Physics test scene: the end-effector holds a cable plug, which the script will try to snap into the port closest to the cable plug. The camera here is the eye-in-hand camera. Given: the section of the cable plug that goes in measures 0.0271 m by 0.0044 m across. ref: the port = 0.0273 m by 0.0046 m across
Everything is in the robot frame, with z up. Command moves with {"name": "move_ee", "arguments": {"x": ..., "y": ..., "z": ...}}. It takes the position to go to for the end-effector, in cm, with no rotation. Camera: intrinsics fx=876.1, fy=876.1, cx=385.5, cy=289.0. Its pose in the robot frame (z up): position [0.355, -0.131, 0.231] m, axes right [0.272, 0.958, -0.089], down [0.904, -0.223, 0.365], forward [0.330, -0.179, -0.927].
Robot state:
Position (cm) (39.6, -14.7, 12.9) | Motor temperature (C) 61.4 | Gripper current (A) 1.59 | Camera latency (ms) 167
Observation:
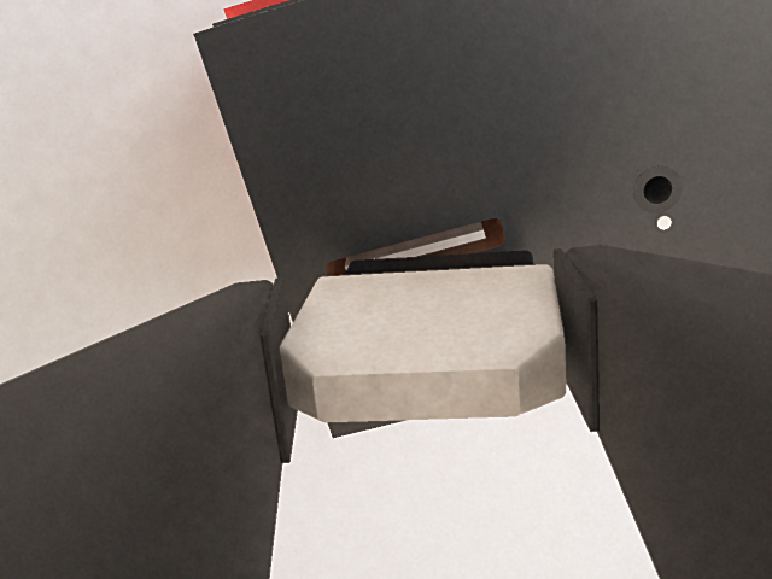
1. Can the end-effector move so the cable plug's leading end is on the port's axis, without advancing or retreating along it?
{"name": "move_ee", "arguments": {"x": 39.4, "y": -15.0, "z": 12.9}}
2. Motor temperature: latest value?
61.4 C
